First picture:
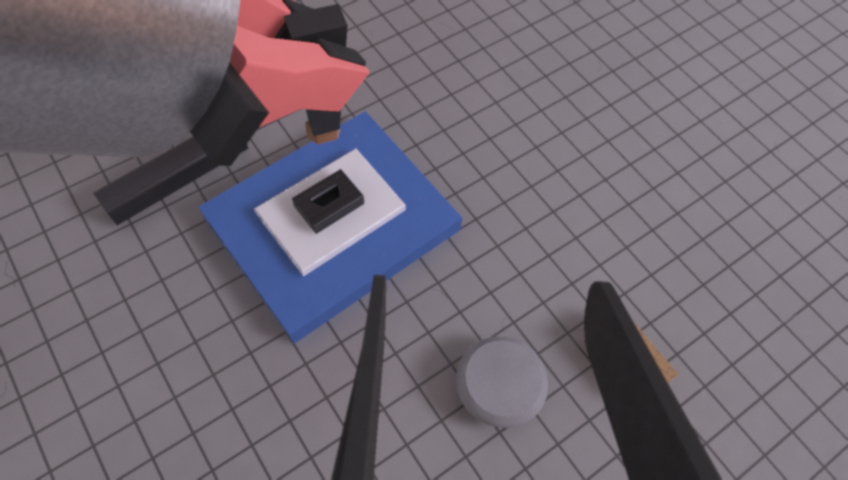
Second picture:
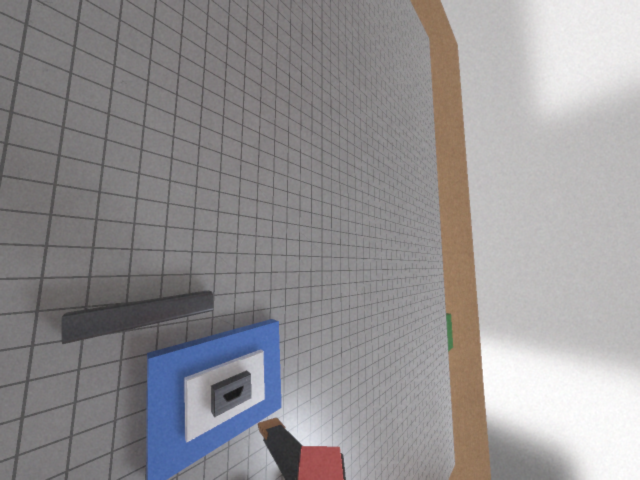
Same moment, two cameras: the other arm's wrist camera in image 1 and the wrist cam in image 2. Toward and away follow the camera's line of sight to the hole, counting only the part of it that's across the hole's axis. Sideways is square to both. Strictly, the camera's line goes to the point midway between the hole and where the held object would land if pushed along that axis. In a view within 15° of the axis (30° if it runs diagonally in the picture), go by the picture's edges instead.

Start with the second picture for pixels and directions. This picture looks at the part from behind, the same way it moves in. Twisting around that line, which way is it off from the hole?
Clockwise.

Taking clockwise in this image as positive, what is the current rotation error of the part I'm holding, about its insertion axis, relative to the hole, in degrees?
+17°

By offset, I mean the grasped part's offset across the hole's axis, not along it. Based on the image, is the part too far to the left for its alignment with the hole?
No

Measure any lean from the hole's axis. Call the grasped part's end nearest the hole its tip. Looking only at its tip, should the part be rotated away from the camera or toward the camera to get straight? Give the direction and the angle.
Away from the camera, 4°
